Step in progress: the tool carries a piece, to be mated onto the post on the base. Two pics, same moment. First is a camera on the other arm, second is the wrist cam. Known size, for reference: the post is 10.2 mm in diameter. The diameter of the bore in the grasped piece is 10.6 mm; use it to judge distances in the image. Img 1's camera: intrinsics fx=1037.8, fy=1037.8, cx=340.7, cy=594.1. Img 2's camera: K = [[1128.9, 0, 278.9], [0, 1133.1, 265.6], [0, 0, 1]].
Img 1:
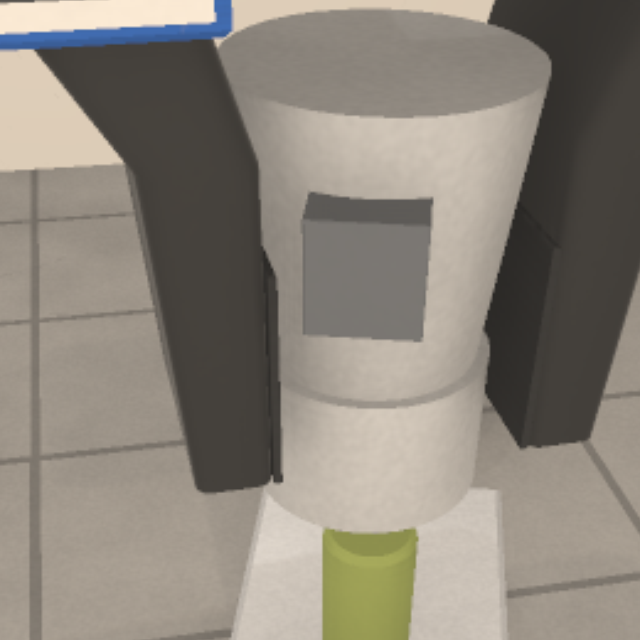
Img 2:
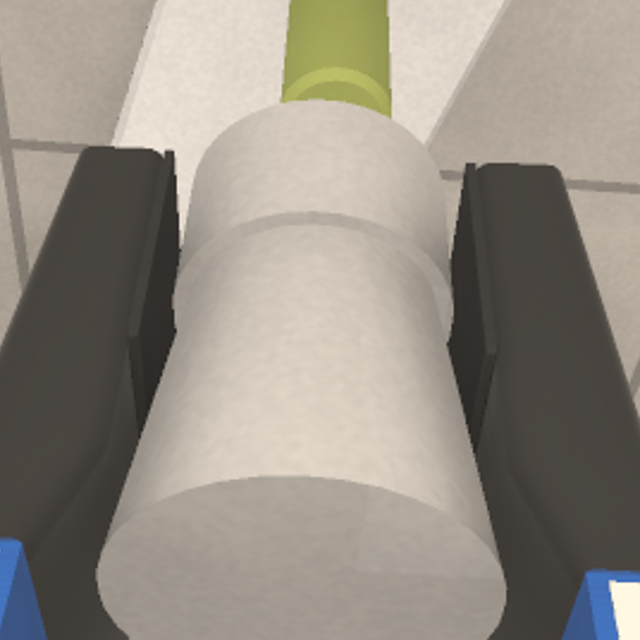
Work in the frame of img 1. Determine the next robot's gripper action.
Move the piece 0.8 mm to the right and 1.7 mm further from the camera. Then push it straight on.
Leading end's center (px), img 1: [365, 465]
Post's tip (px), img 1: [370, 530]
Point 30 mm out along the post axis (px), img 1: [383, 265]
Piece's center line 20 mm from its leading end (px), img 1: [373, 276]
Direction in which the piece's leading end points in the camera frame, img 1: [-0.02, 0.72, 0.69]
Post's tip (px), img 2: [335, 120]
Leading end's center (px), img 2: [317, 202]
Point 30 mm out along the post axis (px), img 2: [328, 371]
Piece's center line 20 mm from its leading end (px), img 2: [309, 381]
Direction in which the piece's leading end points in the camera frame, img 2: [0.05, -0.68, 0.73]
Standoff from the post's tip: 9.8 mm
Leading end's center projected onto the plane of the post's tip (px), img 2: [320, 132]
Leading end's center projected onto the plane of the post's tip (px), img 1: [362, 540]
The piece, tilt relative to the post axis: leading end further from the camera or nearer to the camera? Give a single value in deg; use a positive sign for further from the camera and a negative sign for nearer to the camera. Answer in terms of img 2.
0.0
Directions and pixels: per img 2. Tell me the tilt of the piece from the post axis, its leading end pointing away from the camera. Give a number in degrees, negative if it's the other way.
0.0
